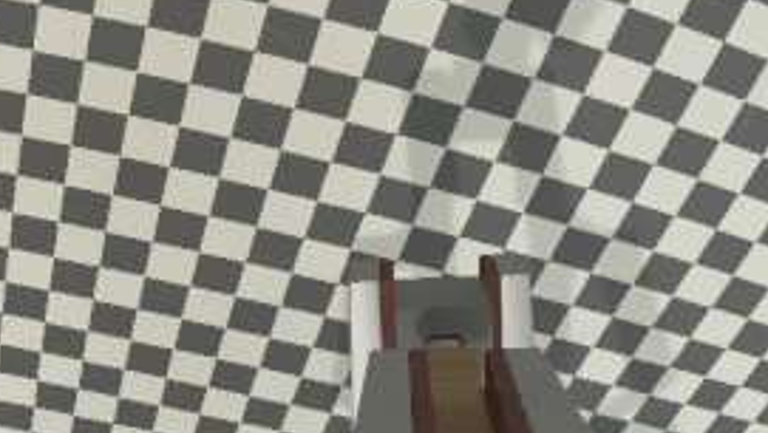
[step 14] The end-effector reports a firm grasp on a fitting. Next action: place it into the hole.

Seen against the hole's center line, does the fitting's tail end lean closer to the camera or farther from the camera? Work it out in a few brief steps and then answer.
Tip at [444, 350]
30 mm back along its center line: [455, 401]
If it were straight, that would be at [455, 409]
The difference has a component of 7.2 px closer to the camera
At about 6.85 px/mm, that's 7.2 / 6.85 = 1.1 mm
Its tail end leans asin(1.1 / 30) = 2° that way, so its tip points farther from the camera
Final answer: Closer

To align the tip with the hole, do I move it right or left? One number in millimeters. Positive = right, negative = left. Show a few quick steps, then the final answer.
Tip at [444, 350], hole at [445, 348]
Gap along the axis ≈ 0.2 mm
Pushed straight in, it lands at [444, 349]
Its miss has a component of 0.4 px left
Scale that way ≈ 6.1 px/mm
Offset = 0.4 / 6.1 = 0.1 mm
Final answer: +0.1
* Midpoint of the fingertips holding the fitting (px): [455, 401]
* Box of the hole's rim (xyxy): [426, 335, 463, 361]
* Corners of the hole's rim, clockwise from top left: [426, 337], [462, 335], [463, 360], [427, 361]
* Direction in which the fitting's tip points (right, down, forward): [0.06, -0.33, 0.94]
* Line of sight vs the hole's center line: 16°
